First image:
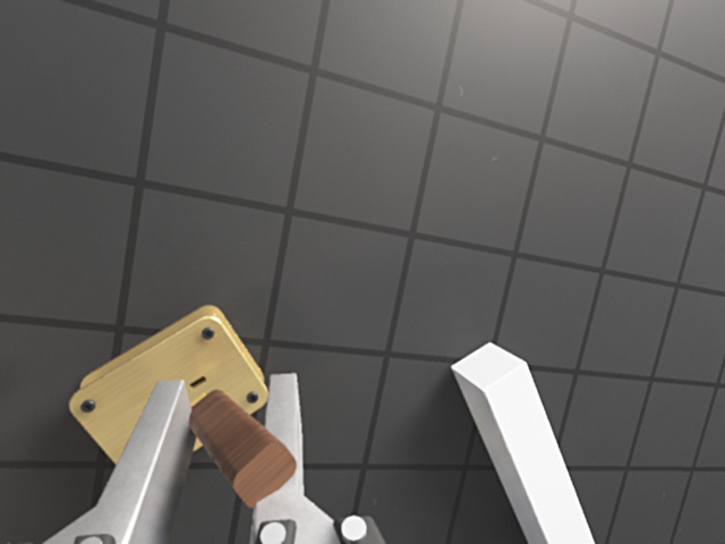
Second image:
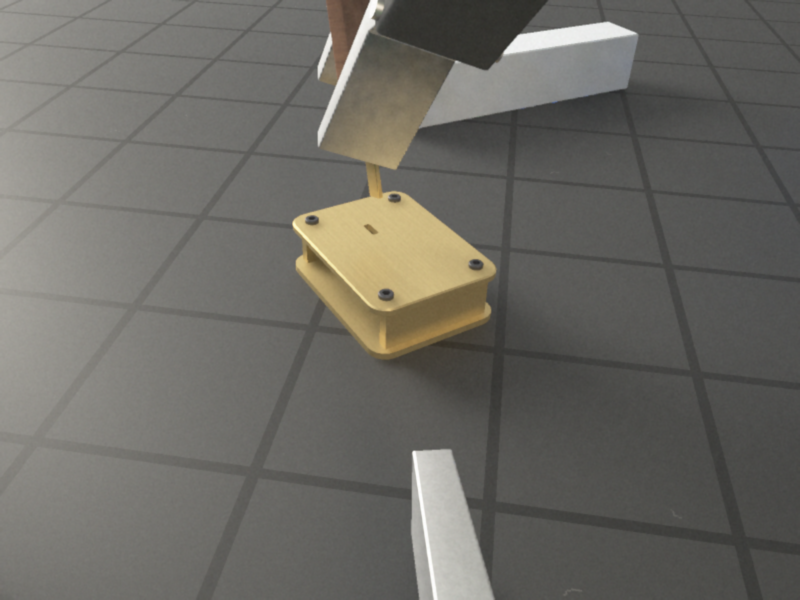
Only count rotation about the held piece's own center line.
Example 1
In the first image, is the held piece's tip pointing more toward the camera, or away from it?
Away
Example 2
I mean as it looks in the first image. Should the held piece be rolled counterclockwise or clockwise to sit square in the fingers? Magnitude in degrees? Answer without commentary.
Clockwise, 31°
